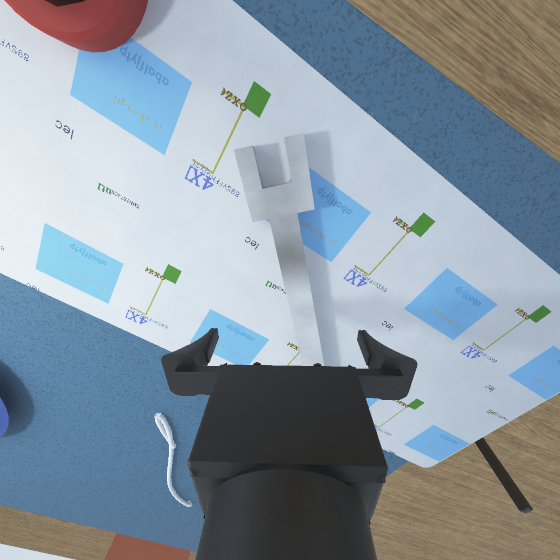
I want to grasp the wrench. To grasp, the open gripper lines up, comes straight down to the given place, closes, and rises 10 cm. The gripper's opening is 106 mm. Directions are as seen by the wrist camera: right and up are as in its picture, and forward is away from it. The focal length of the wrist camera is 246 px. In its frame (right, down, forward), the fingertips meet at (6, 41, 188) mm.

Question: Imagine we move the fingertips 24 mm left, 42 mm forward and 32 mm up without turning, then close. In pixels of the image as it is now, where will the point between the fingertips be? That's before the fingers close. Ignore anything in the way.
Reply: (259, 289)

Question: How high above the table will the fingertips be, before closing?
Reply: 7 mm

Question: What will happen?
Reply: It's held firmly, and lifts cleanly.
